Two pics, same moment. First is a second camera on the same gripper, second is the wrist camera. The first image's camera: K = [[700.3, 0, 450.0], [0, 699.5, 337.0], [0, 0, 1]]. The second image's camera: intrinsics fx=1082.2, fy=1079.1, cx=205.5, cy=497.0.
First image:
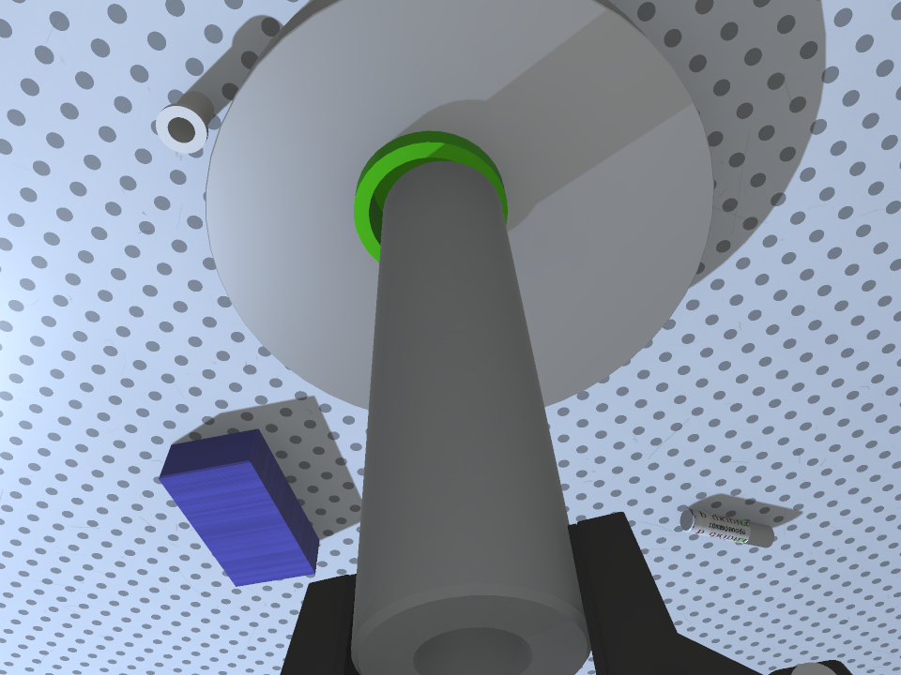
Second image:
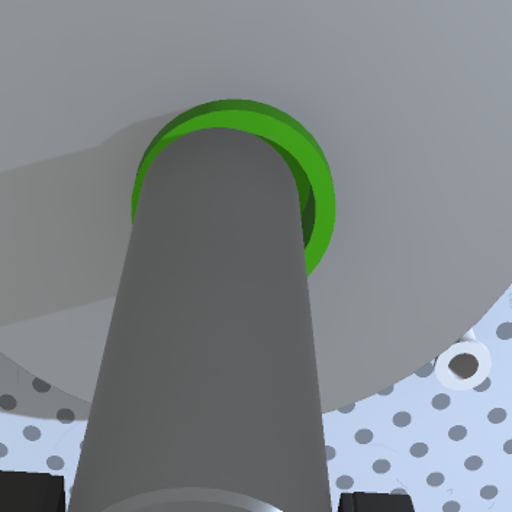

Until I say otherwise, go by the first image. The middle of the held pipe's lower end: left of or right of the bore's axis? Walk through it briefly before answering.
Leading end at (442, 217), bore at (431, 215)
Gap along the axis ≈ 0.2 mm
Pushed straight in, it lands at (442, 216)
Its miss has a component of 11.6 px right
Scale that way ≈ 3.68 px/mm
Offset = 11.6 / 3.68 = 3.2 mm
=> Right

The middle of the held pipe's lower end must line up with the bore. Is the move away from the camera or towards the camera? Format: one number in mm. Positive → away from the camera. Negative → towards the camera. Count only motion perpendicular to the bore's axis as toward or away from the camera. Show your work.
The first image: leading end at (442, 217), bore at (431, 215)
The second image: leading end at (219, 207), bore at (233, 214)
Let g be the gap along the axis, d the offset away from the first image's camera, and s the offset to the right in the first image
s ≈ 3.2 mm
In the first image it looks 0.4 mm out along the axis: 0.47 g + 0.88 d - 0.02 s = 0.4
In the second image it looks -1.3 mm out along the axis: 0.36 g - 0.89 d - 0.29 s = -1.3
Solving: g = 0.1 mm, d = 0.5 mm
=> -0.5
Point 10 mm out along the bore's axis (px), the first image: (431, 234)
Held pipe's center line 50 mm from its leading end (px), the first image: (450, 328)
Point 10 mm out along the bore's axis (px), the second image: (232, 233)
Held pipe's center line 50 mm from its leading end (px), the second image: (212, 317)
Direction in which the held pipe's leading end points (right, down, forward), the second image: [0.03, -0.58, 0.81]
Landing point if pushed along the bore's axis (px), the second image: (219, 207)

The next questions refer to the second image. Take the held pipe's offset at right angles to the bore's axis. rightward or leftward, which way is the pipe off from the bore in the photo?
leftward
